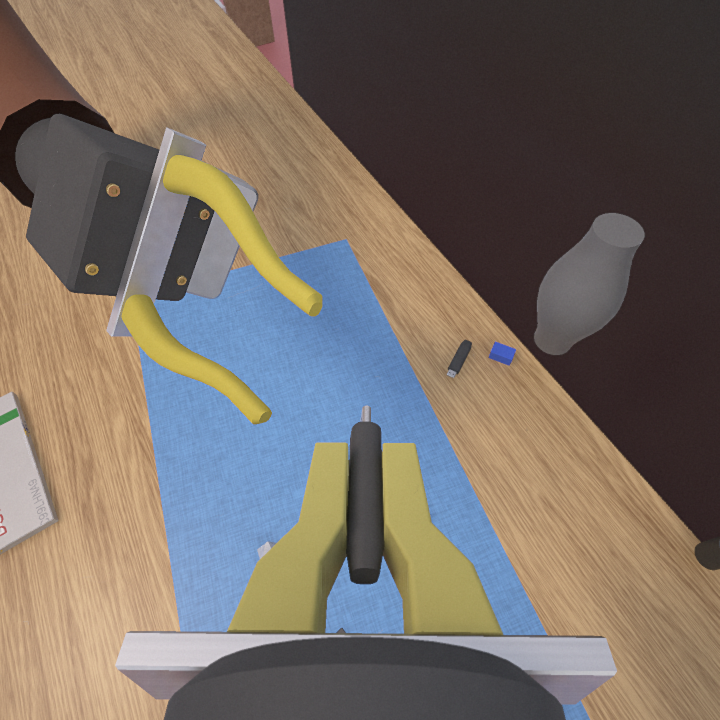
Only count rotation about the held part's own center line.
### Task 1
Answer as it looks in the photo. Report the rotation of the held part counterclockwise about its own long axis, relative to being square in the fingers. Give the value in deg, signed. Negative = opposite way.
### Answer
-7
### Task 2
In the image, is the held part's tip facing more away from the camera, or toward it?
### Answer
Away
